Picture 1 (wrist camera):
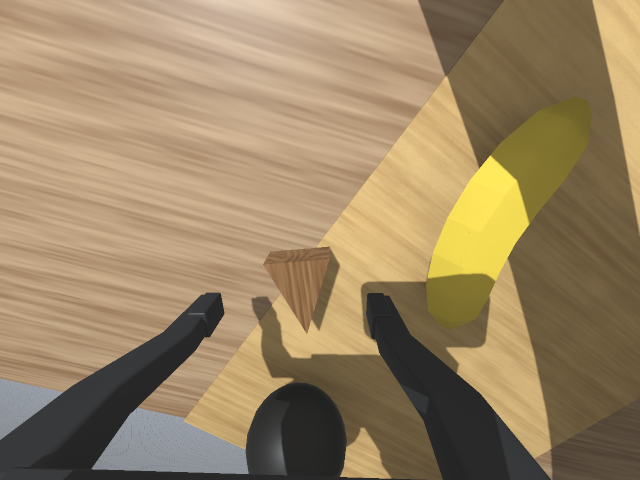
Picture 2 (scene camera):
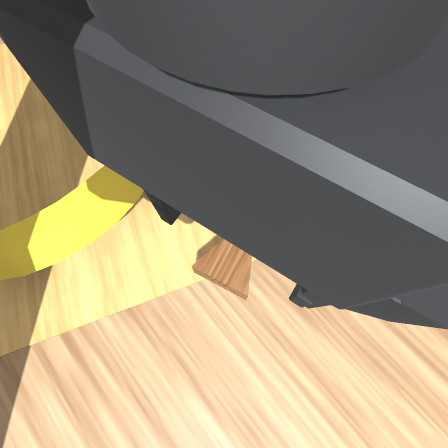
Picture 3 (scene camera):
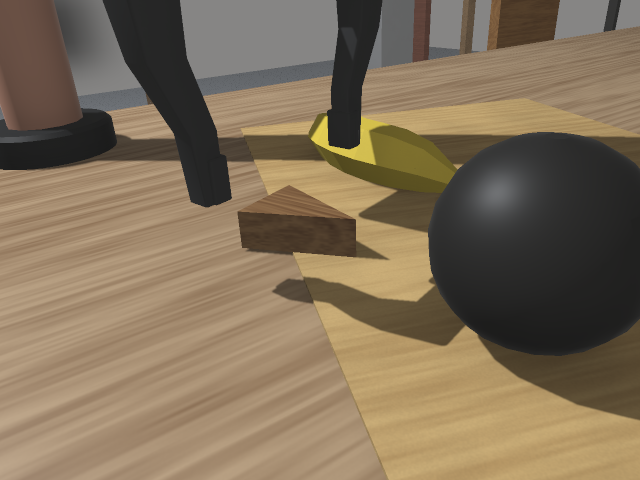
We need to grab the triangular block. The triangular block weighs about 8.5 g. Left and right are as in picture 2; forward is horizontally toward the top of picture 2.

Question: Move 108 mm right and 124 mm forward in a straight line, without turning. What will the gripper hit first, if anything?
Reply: The ball
